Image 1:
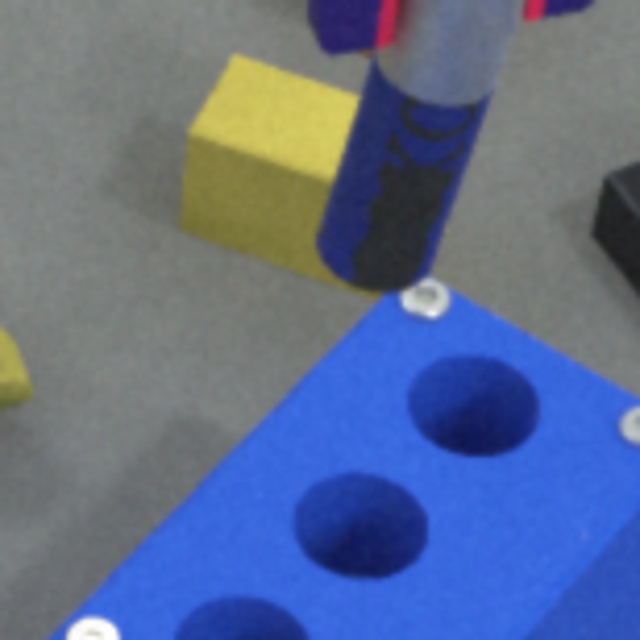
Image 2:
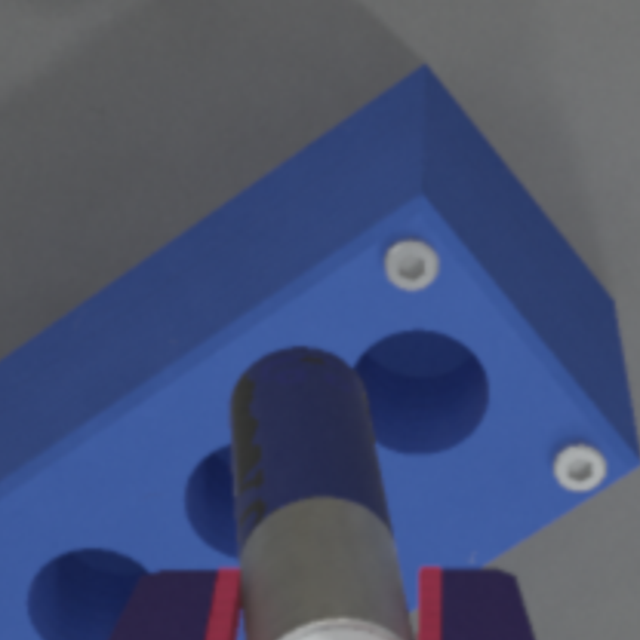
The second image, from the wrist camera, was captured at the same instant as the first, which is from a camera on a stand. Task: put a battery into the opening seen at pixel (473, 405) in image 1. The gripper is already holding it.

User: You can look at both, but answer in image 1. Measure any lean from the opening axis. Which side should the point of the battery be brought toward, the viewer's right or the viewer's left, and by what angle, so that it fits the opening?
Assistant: The viewer's right, 6.8°
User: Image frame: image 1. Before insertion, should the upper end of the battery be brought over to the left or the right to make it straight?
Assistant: left
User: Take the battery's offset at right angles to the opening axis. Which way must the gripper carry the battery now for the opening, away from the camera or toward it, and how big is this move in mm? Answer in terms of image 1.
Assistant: Toward the camera, 3 mm.
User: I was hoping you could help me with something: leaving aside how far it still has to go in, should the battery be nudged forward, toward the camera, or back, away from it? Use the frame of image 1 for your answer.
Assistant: forward
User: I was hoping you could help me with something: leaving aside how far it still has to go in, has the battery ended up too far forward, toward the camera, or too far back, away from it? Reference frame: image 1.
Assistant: back
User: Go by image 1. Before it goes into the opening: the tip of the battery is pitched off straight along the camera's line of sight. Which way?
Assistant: Toward the lens
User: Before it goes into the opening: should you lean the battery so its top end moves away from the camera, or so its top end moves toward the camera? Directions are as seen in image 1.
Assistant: toward
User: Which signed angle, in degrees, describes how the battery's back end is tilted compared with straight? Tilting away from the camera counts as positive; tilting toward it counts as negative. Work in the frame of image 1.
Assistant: +3.2°
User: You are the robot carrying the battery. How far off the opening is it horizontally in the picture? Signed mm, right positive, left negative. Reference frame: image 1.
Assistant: -15 mm
